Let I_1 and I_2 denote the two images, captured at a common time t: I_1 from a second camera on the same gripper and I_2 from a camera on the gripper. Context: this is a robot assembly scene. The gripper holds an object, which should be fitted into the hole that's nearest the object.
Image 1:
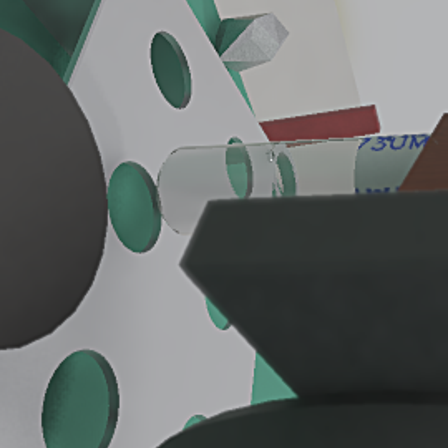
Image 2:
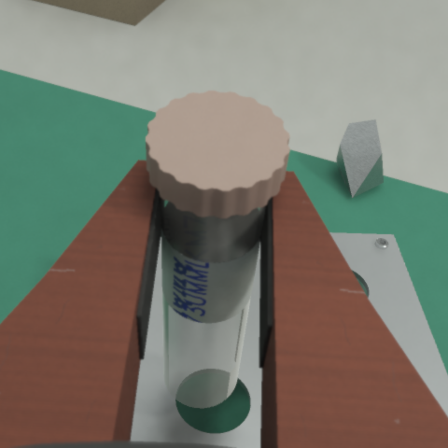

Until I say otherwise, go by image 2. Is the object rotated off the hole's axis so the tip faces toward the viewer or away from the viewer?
away

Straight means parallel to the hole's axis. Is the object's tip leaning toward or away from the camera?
It's leaning away from the camera.

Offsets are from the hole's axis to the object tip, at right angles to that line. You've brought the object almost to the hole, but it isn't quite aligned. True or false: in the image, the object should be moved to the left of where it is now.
False

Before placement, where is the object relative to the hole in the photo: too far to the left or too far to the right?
It's too far to the left.

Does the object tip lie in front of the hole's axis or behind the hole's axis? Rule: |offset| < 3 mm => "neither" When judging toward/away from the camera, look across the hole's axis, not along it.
neither

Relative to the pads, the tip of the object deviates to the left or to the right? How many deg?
0°

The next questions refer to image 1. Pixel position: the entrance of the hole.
[136, 207]

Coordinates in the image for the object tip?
[182, 191]

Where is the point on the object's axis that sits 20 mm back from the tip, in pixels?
[285, 186]

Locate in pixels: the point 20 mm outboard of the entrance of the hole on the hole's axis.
[240, 190]

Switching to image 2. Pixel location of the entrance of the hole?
[213, 399]

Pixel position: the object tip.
[200, 374]

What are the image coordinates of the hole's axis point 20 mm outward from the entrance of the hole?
[221, 345]

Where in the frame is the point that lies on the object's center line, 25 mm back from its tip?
[205, 315]

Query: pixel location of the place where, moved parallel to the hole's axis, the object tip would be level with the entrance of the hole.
[197, 403]

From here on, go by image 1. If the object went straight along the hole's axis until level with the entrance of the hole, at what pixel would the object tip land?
[124, 200]

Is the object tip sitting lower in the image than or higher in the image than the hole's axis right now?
higher
